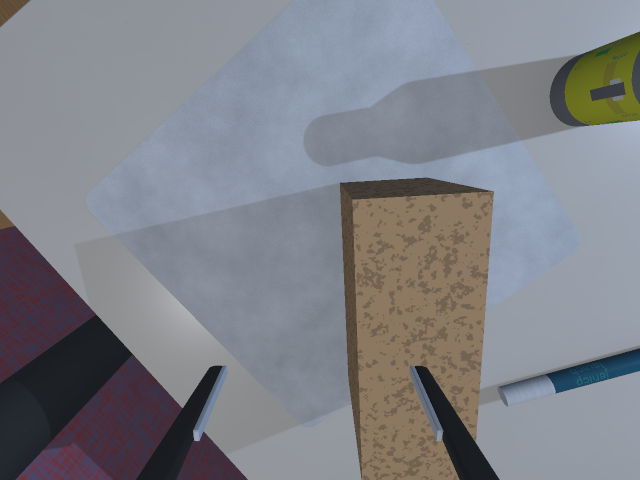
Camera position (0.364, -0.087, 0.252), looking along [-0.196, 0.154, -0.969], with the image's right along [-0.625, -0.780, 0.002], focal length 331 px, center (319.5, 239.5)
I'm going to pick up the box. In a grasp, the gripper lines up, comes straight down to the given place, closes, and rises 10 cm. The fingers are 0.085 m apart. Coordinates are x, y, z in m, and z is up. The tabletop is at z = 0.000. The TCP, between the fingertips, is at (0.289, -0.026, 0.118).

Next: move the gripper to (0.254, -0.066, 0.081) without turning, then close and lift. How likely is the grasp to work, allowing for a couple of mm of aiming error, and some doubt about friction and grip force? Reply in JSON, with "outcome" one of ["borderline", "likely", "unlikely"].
{"outcome": "likely"}
